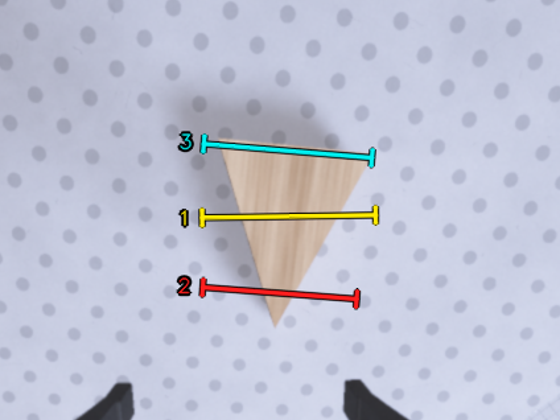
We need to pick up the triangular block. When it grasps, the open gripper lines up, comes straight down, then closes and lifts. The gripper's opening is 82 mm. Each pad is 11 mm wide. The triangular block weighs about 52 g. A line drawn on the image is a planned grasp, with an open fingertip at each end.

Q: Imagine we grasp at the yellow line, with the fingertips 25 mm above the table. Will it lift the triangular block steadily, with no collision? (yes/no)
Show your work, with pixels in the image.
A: Open fingertips: (202, 217) and (375, 215)
Way in: clear.
The fingers overlap it by 4 mm from their tips.
Width at the pads: 49 mm
Once gripped, the pads press on it about 20° from head-on.
Weight: about 52 g
Center of mass: (285, 212), 2 mm horizontally from the middle of where it's gripped
The pads can hold that.
Answer: yes
